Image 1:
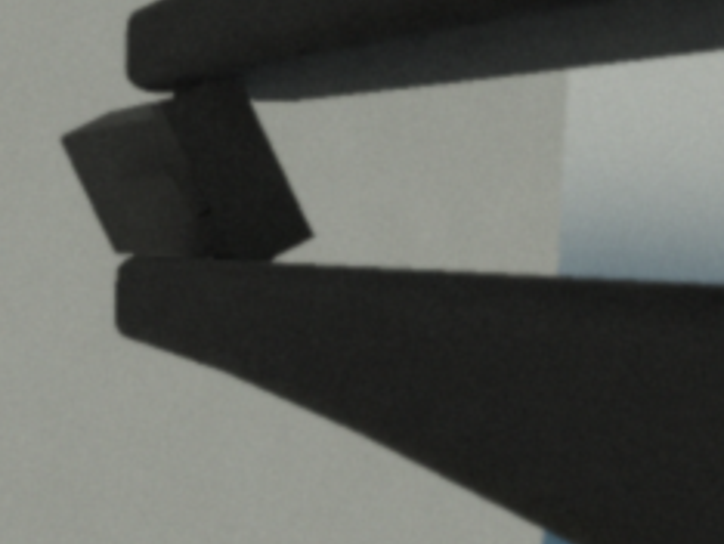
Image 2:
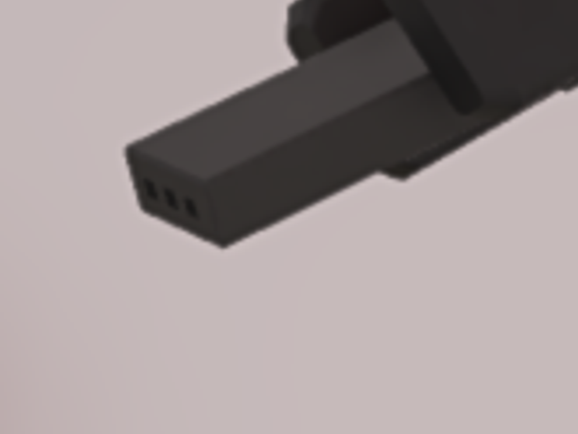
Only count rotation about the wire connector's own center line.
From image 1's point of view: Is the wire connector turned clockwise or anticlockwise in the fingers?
Anticlockwise
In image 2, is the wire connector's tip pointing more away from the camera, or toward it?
Toward
